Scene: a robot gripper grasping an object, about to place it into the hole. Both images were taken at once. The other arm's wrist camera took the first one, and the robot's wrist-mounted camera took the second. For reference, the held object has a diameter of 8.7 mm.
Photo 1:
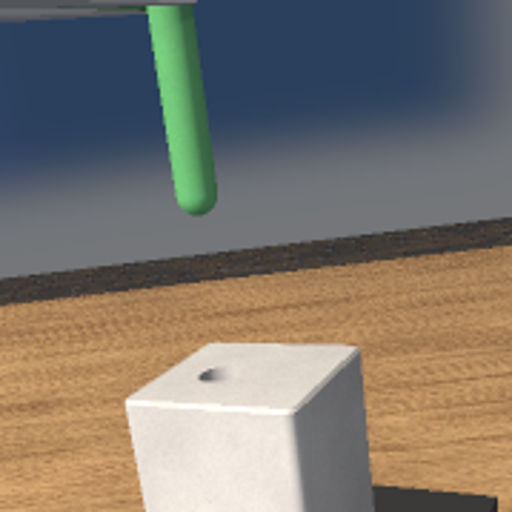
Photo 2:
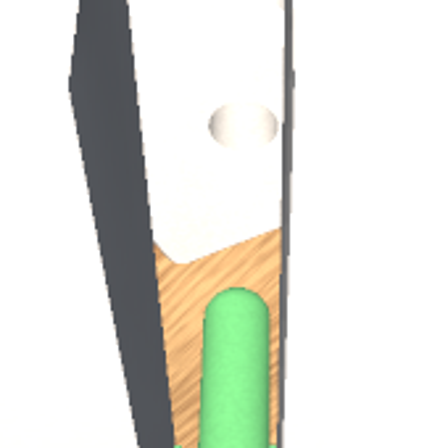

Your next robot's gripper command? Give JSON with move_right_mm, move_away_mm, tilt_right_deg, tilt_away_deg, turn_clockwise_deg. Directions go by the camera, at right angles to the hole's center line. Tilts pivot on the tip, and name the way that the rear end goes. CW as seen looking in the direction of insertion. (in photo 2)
{"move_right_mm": 0.4, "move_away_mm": -0.5, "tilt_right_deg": 0, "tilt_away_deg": 0, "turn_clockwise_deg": 0}
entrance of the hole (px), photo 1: (220, 374)
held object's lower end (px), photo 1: (200, 215)
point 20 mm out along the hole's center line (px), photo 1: (207, 287)
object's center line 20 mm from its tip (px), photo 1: (185, 115)
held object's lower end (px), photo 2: (237, 296)
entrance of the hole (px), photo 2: (243, 126)
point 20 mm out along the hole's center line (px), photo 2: (242, 214)
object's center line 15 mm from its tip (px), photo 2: (235, 381)
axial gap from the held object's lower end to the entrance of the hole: 35.5 mm
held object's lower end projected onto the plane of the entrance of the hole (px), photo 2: (240, 128)
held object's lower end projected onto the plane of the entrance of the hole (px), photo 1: (223, 374)

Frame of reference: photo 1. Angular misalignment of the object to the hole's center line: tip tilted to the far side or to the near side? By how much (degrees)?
0.4° to the far side
